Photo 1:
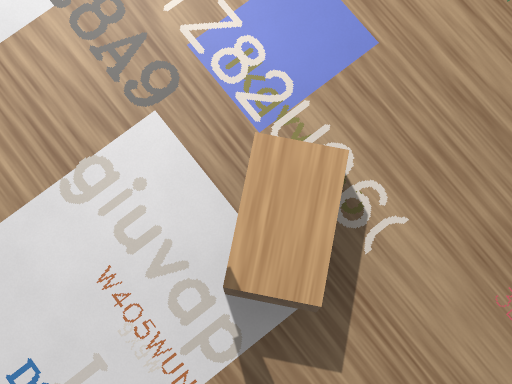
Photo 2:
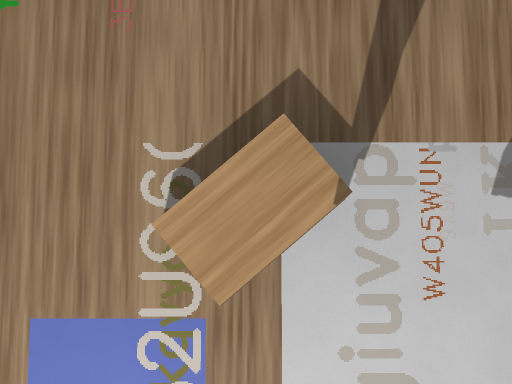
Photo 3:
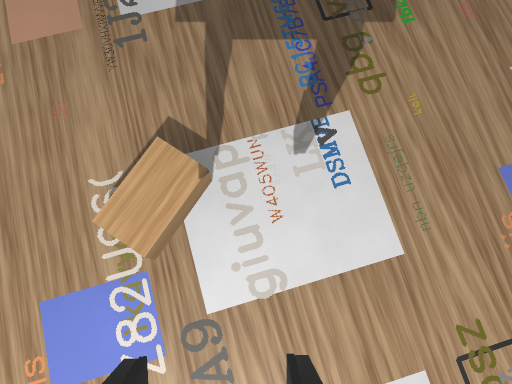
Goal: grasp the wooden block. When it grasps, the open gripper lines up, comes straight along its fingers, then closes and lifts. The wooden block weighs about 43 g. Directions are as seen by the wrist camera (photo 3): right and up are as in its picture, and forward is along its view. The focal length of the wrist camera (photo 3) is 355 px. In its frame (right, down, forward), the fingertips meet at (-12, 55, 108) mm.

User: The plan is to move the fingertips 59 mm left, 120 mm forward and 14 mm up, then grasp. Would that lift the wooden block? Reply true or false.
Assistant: false

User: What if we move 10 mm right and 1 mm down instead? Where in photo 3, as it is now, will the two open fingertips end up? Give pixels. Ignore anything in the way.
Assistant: (182, 375) and (319, 372)

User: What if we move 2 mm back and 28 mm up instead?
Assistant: (146, 281) and (286, 279)
